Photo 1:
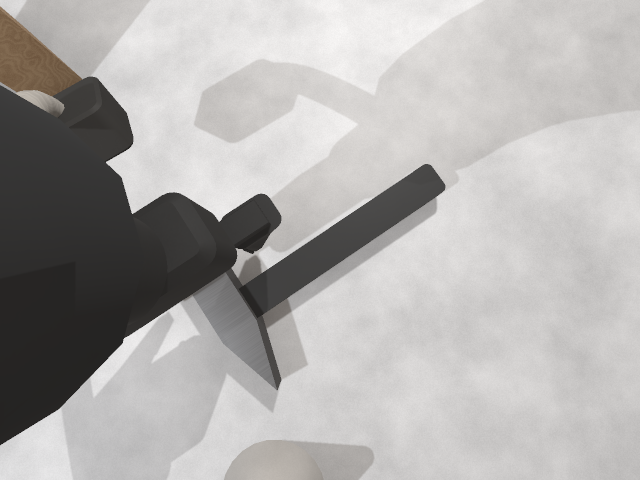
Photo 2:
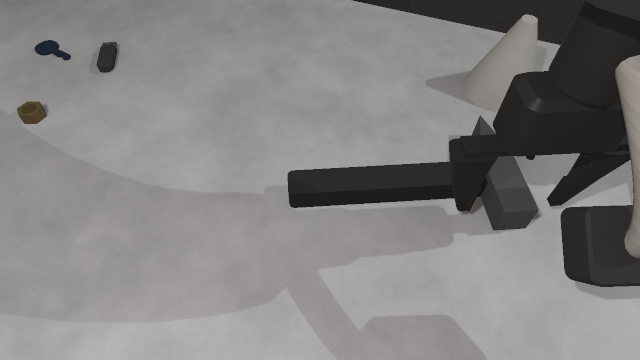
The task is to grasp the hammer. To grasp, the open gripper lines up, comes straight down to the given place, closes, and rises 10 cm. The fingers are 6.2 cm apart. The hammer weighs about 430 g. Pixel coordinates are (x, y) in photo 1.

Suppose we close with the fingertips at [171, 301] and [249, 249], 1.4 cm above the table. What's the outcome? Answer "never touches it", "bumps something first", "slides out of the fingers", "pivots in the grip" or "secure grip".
secure grip
